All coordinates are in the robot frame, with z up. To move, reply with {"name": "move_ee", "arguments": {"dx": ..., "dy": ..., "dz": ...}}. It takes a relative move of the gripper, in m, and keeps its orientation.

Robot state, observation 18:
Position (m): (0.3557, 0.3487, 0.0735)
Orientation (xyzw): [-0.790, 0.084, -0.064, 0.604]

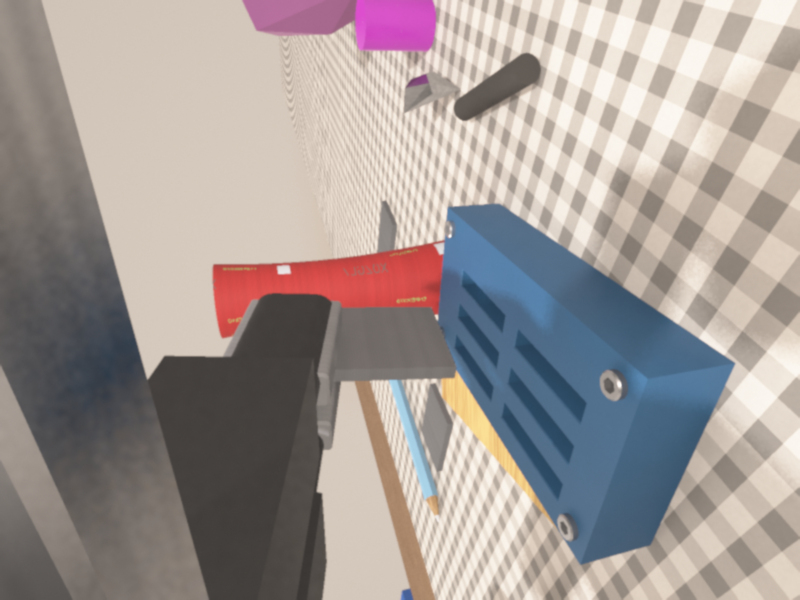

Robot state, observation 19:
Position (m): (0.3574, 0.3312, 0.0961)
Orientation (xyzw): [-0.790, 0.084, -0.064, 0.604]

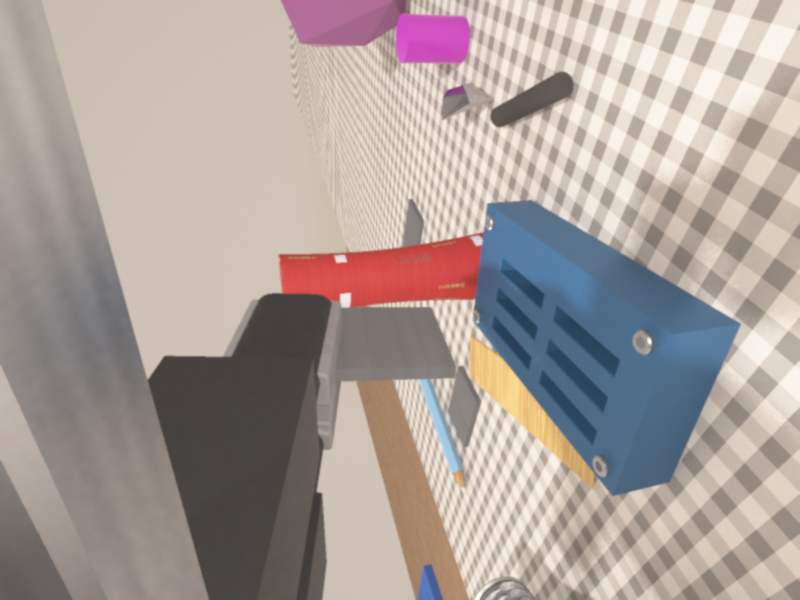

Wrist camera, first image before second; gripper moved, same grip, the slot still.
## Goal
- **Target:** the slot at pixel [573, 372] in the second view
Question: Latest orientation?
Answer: [-0.790, 0.084, -0.064, 0.604]
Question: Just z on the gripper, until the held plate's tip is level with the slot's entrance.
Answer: {"name": "move_ee", "arguments": {"dx": 0.0000, "dy": 0.0000, "dz": -0.0424}}
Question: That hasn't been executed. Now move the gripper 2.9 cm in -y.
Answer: {"name": "move_ee", "arguments": {"dx": 0.0000, "dy": -0.0290, "dz": 0.0000}}
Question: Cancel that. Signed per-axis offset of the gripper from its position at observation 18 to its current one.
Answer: (0.0017, -0.0175, 0.0226)
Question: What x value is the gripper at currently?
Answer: 0.3574 m
